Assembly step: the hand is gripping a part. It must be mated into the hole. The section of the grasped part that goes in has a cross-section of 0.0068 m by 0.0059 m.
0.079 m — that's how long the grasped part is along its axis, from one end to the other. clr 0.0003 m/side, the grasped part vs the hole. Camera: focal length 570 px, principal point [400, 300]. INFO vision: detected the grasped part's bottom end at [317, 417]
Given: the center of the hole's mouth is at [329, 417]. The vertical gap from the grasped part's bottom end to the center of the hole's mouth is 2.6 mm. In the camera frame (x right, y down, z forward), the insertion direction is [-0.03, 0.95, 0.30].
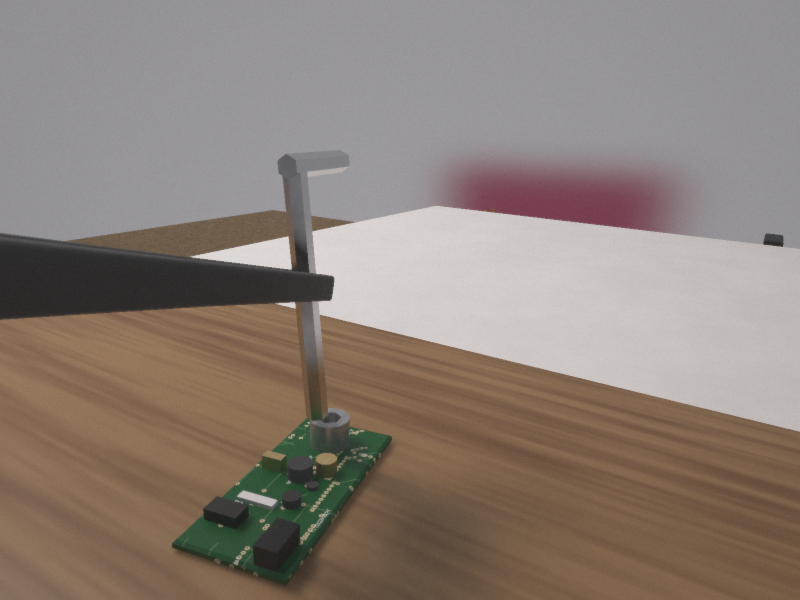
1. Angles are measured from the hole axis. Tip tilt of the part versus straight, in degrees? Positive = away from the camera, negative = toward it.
-2°
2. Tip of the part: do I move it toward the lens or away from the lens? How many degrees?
Away from the lens, 2°
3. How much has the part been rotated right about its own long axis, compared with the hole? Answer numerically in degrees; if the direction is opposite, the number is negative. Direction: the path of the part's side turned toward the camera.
-3
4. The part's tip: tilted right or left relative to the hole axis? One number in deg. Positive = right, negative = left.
4
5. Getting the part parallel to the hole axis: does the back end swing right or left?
right
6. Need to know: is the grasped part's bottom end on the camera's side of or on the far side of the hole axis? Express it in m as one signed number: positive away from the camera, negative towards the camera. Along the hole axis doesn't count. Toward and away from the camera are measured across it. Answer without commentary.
-0.0040
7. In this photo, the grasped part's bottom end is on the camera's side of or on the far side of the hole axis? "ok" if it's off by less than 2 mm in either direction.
camera's side
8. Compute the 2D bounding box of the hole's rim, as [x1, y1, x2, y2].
[318, 412, 341, 422]
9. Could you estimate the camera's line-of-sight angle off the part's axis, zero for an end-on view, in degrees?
64
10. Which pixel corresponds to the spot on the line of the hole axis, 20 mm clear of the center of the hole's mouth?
[329, 359]
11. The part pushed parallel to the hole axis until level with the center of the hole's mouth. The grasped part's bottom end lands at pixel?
[317, 424]
